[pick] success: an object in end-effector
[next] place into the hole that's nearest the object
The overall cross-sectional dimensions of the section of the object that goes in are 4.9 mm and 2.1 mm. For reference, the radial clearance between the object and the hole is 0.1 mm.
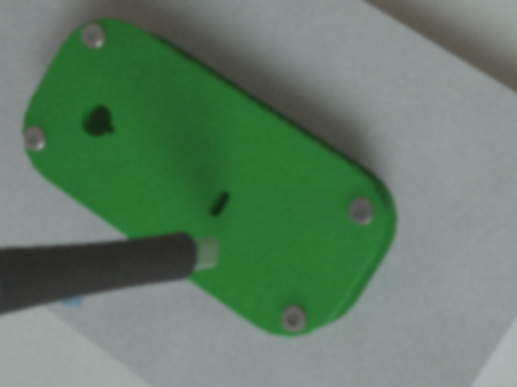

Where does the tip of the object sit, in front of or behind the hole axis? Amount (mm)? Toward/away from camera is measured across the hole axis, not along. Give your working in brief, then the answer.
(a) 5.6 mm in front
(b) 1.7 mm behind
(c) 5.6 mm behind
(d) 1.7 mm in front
Leading end at [212, 251], hole at [219, 203]
Gap along the axis ≈ 7.7 mm
Pushed straight in, it lands at [230, 249]
Its miss has a component of 9.2 px toward the viewer
Scale that way ≈ 5.45 px/mm
Offset = 9.2 / 5.45 = 1.7 mm
=> d
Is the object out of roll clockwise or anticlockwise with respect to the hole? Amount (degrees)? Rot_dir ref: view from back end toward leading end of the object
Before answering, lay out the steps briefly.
Across its leading end, its midline runs from [211, 266] to [213, 236]
Matched to the hole, that would run from [205, 263] to [219, 239]
So it's rolled about 27° anticlockwise
=> 27° anticlockwise
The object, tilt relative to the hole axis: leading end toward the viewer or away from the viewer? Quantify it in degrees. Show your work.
If it were straight, the object would be seen about 24° from end-on
It's seen about 24° from end-on
Its back end leans 24 - 24 = 0°
=> 0°
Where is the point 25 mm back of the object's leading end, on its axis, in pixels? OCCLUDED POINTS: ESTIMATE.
[134, 262]
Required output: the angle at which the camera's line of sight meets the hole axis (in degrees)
23
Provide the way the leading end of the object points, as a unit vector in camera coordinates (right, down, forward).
[0.21, 0.00, 0.98]
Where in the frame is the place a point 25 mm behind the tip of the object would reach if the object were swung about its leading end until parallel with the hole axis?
[137, 260]
